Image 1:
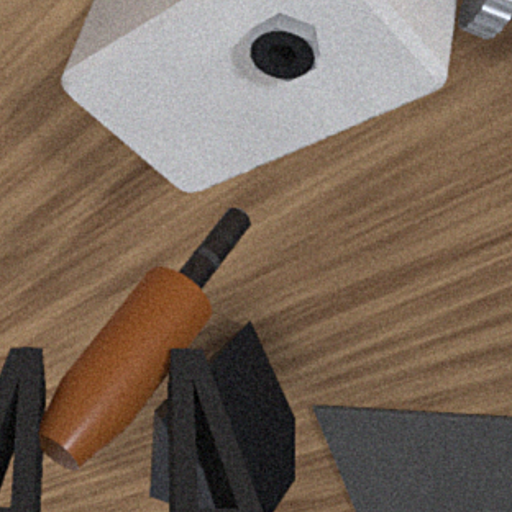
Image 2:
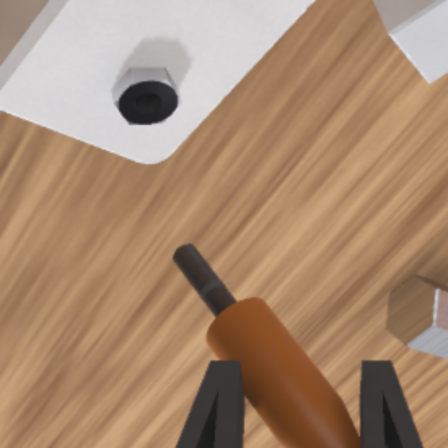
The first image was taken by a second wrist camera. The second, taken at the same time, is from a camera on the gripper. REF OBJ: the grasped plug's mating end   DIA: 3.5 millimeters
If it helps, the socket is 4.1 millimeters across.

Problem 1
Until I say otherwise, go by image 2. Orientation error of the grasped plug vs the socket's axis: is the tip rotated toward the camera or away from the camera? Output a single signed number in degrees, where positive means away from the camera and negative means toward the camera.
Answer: 0
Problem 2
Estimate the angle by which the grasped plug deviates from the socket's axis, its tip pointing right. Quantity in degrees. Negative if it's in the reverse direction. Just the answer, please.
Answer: -19
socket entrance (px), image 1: (282, 55)
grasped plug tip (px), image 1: (240, 215)
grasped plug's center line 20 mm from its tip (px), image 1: (150, 331)
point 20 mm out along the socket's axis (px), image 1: (254, 164)
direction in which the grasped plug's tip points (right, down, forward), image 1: [0.56, -0.69, 0.46]
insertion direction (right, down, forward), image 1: [0.26, -0.80, 0.54]
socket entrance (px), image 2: (148, 103)
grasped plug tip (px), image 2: (182, 251)
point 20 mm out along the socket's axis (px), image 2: (171, 203)
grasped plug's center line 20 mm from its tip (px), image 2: (262, 356)
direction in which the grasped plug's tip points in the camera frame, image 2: [-0.56, -0.67, 0.48]
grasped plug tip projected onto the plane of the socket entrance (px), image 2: (148, 103)
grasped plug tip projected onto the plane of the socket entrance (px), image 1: (282, 55)
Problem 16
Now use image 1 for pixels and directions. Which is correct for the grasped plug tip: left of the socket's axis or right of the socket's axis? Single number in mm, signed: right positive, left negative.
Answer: 0.0
